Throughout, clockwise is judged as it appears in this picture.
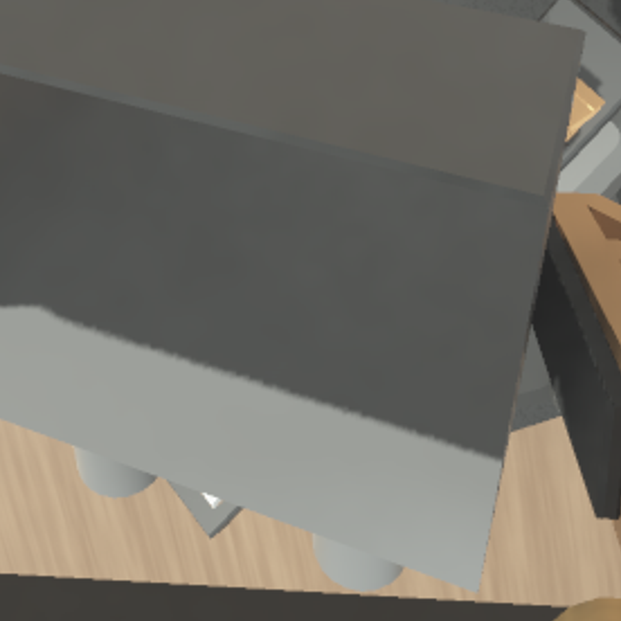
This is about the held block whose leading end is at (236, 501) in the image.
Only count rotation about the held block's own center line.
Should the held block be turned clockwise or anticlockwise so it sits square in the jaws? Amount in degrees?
17.6° anticlockwise
